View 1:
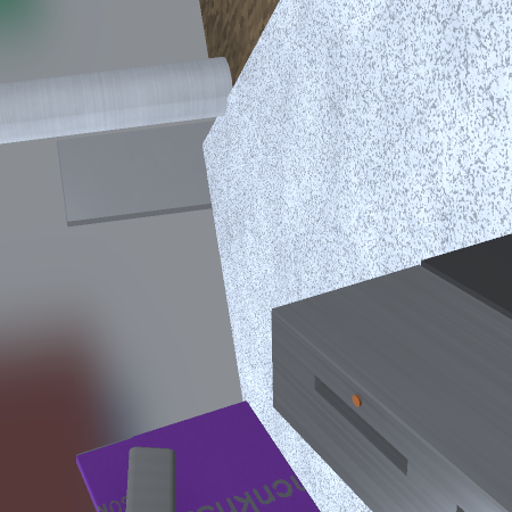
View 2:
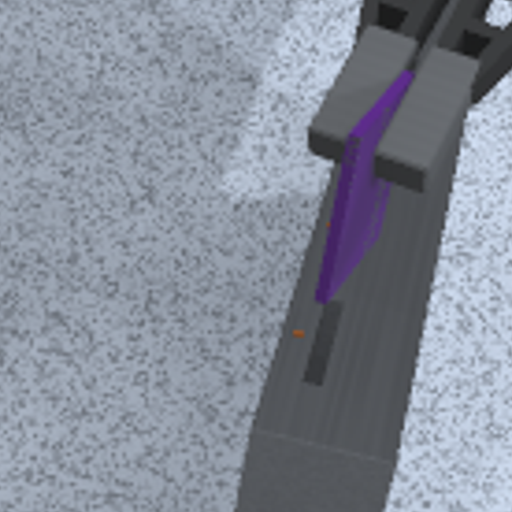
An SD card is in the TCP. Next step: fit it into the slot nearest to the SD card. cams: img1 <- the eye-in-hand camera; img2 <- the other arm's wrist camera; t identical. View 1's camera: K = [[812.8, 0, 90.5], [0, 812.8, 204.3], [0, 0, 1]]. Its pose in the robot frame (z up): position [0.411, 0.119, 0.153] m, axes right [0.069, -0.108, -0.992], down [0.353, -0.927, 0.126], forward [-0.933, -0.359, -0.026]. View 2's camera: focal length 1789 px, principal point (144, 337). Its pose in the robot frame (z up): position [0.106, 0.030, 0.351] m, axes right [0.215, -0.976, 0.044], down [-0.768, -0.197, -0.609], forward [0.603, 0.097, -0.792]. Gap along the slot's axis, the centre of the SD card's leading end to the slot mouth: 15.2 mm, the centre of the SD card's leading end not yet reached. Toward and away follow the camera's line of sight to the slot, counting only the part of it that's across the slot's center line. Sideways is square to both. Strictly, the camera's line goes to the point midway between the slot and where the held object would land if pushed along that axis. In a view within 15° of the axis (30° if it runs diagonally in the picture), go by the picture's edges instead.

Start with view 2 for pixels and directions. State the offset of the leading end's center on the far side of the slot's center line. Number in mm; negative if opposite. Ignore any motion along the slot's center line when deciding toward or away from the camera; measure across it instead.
1
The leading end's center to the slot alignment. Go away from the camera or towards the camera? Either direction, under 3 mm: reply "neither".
neither
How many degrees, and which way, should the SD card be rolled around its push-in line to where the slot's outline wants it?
13.5° counterclockwise.
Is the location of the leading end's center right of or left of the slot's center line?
Right
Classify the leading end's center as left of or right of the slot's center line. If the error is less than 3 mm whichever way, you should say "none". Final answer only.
none
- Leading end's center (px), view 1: (281, 457)
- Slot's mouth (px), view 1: (357, 421)
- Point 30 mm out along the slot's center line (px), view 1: (199, 477)
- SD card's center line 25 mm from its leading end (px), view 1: (142, 505)
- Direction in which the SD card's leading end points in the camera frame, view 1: [0.94, -0.22, 0.27]
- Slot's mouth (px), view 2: (323, 340)
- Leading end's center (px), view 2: (347, 268)
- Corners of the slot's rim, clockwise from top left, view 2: (325, 298), (344, 302), (321, 386), (302, 381)
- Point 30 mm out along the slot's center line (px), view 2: (356, 194)
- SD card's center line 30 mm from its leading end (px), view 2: (380, 113)
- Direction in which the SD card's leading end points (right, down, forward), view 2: [-0.10, 0.79, 0.61]
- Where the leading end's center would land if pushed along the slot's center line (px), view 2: (331, 340)
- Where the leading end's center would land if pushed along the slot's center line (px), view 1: (359, 429)
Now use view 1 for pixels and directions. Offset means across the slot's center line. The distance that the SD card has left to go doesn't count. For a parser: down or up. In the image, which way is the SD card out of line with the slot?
down
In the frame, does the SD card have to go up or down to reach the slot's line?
It has to go up in the frame.
